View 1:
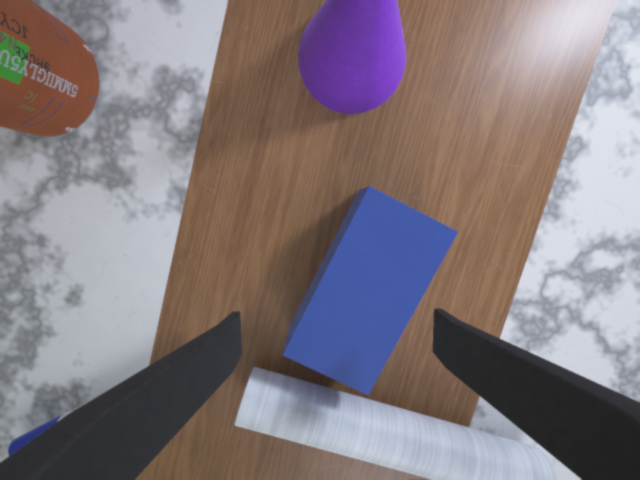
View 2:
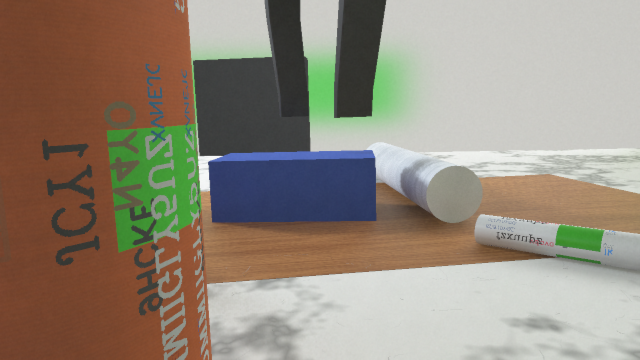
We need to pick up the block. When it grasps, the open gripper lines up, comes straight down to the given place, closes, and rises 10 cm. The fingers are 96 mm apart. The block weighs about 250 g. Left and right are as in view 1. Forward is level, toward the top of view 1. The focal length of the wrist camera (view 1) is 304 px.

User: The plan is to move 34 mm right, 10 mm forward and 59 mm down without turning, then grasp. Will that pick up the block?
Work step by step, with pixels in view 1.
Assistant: Open fingertips: (310, 283) and (449, 281)
Their height above the table: 11 mm
Way in: a finger hits the block at (303, 316).
Answer: No.

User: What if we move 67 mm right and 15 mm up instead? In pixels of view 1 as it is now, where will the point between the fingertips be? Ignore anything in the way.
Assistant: (487, 345)

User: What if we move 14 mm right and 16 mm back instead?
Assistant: (364, 362)

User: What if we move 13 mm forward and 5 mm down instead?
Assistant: (337, 304)

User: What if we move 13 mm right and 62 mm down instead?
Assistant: (350, 295)
